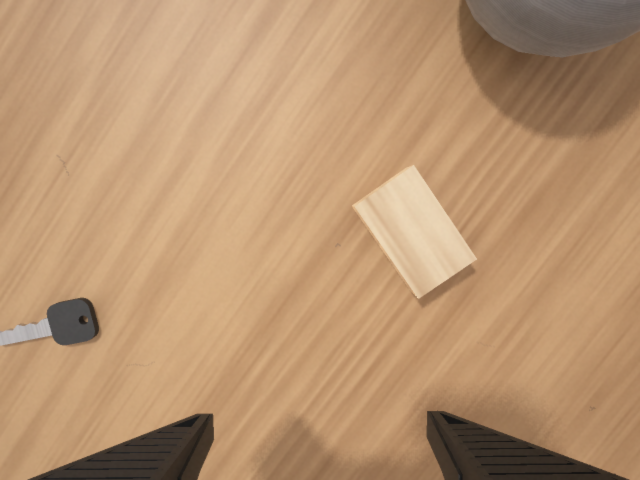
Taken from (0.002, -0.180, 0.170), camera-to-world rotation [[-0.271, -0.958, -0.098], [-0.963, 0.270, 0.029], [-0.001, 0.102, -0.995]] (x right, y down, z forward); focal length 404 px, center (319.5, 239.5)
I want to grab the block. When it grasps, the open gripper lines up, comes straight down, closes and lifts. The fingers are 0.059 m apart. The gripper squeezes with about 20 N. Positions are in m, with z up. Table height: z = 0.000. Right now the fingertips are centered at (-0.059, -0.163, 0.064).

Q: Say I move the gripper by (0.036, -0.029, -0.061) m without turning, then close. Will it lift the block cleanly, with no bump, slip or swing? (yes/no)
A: no

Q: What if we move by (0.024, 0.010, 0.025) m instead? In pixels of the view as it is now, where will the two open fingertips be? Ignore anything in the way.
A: (104, 398) and (383, 395)

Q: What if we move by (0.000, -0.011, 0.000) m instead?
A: (251, 416) and (465, 413)

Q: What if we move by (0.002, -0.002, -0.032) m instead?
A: (242, 367) and (407, 365)

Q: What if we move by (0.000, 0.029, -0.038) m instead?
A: (166, 389) and (324, 387)
